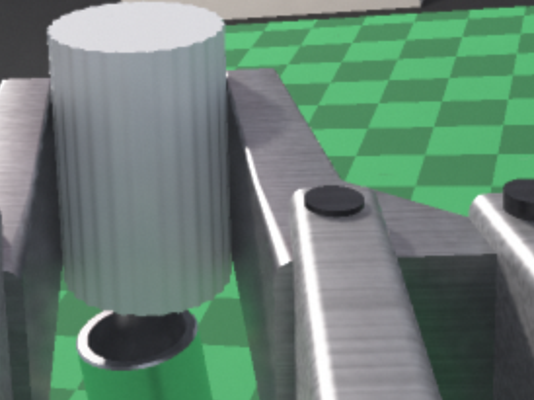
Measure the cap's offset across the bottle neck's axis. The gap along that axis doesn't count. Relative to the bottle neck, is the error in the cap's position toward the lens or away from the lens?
Away from the lens
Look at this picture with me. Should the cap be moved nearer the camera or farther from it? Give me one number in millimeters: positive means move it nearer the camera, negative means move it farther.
+3.7 mm
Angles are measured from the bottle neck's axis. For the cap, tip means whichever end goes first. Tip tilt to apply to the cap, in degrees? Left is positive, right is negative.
-8°
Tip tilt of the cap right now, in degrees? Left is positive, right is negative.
+8°
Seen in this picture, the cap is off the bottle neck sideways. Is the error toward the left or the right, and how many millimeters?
Toward the right, 2.6 mm
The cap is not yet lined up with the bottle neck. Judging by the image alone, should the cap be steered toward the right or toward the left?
Toward the left
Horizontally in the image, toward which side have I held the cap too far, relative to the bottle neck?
The right.
